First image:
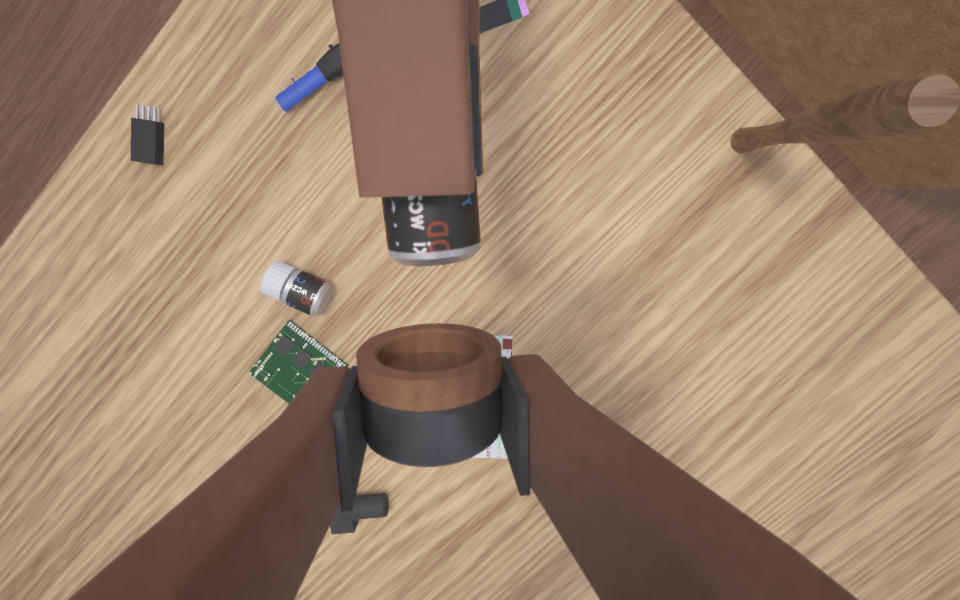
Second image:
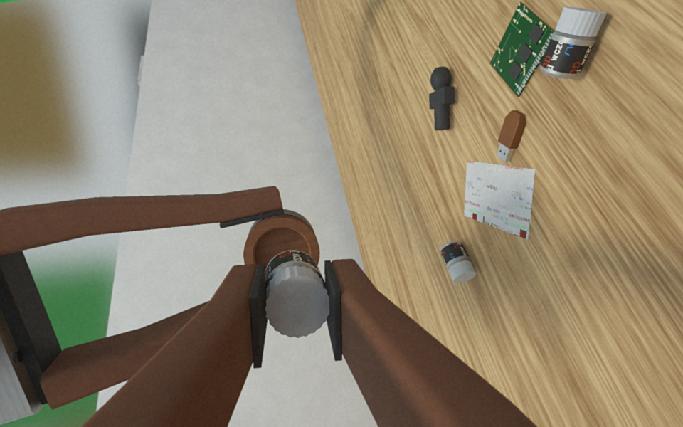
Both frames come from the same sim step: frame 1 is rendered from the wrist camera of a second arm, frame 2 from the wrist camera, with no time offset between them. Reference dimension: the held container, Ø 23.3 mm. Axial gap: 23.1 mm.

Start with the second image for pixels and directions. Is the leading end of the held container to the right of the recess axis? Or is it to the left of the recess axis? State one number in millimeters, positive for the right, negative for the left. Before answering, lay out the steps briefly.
Leading end at (292, 274), recess at (282, 254)
Gap along the axis ≈ 23.1 mm
Pushed straight in, it lands at (290, 258)
Its miss has a component of 8.1 px to the right
Scale that way ≈ 2.05 px/mm
Offset = 8.1 / 2.05 = 4.0 mm
Final answer: 4.0
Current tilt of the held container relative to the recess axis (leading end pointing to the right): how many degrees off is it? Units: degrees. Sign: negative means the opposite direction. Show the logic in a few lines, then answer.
Leading end at (292, 274)
30 mm back along its center line: (297, 300)
If it were straight, that would be at (294, 304)
The difference has a component of 2.7 px to the right
At about 2.83 px/mm, that's 2.7 / 2.83 = 1.0 mm
Its tail end leans asin(1.0 / 30) = 2° that way, so its leading end points to the left
Final answer: -2
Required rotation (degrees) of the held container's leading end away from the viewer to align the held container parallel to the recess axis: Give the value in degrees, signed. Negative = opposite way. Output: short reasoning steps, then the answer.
If it were straight, the held container would be seen about 21° from end-on
It's seen about 18° from end-on
Its tail end leans 21 - 18 = 3° toward the viewer, so its leading end points away from the viewer
Final answer: -3
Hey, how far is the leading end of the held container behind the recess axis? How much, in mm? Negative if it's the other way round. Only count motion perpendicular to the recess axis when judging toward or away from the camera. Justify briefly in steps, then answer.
The second image: leading end at (292, 274), recess at (282, 254)
The first image: leading end at (435, 257), recess at (429, 348)
Let g be the gap along the axis, d the offset away from the second image's camera, and s the offset to the right in the second image
s ≈ 4.0 mm
In the second image it looks 8.9 mm out along the axis: 0.3 g + 0.95 d - 0.03 s = 8.9
In the first image it looks 22.7 mm out along the axis: 0.92 g - 0.06 d + 0.38 s = 22.7
Solving: g = 23.2 mm, d = 2.2 mm
Final answer: 2.2
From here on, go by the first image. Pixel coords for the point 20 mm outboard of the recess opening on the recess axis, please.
(425, 273)
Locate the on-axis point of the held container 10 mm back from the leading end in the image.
(432, 218)
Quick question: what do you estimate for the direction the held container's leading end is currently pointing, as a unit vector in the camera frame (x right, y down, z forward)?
[0.07, 0.96, 0.27]
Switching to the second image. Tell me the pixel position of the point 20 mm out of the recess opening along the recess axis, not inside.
(282, 268)
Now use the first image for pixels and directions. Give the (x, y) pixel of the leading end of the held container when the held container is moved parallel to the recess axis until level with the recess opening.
(439, 342)
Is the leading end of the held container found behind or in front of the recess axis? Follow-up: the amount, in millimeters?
3.6 mm behind
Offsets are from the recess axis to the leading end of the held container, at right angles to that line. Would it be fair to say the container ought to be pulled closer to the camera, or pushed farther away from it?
pulled
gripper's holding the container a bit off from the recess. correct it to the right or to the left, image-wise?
to the left
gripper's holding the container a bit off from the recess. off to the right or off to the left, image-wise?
to the right
